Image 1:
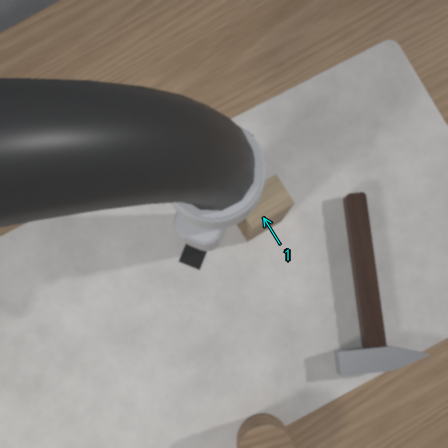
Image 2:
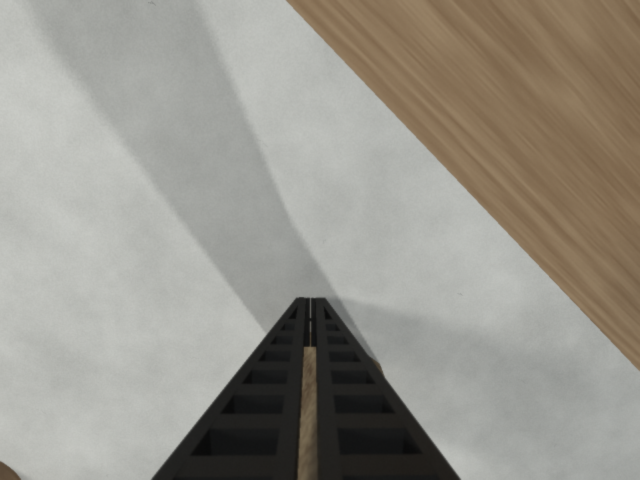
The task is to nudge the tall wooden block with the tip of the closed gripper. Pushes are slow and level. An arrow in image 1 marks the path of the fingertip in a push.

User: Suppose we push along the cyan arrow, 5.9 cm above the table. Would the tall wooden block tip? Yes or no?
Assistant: Yes
